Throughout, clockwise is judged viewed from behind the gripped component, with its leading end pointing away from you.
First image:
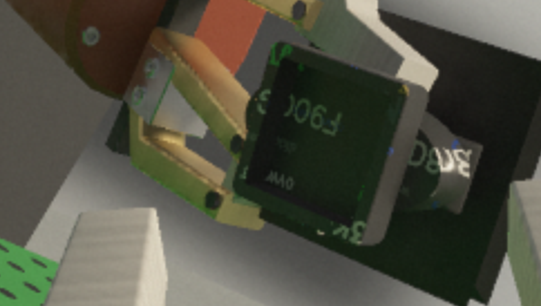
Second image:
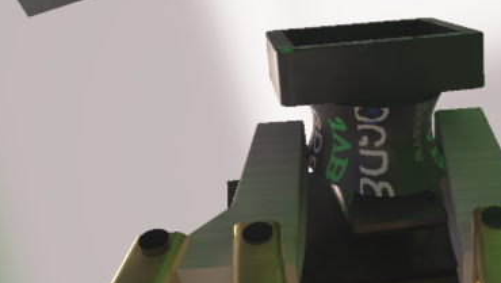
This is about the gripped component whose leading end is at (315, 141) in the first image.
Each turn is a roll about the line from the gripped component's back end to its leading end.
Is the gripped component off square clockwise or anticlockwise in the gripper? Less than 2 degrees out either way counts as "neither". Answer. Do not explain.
Clockwise
